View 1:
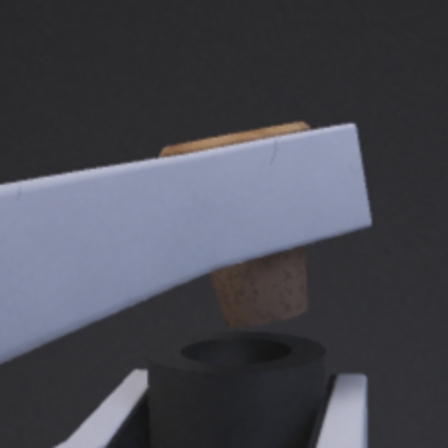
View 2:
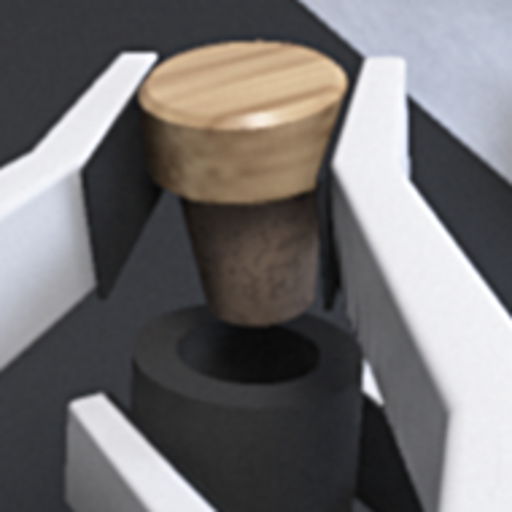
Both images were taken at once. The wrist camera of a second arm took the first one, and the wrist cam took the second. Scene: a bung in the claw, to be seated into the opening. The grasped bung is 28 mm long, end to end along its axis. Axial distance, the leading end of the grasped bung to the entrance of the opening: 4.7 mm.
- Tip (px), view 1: [266, 315]
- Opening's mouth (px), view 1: [236, 350]
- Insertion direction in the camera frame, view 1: [-0.03, 0.98, 0.21]
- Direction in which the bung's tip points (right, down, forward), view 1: [0.15, 0.96, 0.23]
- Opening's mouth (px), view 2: [248, 351]
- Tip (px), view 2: [259, 295]
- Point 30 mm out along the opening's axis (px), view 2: [264, 103]
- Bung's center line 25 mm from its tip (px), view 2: [243, 102]
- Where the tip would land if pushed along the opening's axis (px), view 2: [257, 331]
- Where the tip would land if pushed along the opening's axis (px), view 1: [266, 346]

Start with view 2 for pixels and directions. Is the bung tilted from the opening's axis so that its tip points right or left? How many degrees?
Right, 8°

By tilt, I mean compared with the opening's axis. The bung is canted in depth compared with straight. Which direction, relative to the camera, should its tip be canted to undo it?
Toward the camera

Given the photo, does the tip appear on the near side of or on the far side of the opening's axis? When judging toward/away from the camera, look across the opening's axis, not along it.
Far side

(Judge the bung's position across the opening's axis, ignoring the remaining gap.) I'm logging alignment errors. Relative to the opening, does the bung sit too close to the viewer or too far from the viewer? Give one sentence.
It sits too far from the viewer.
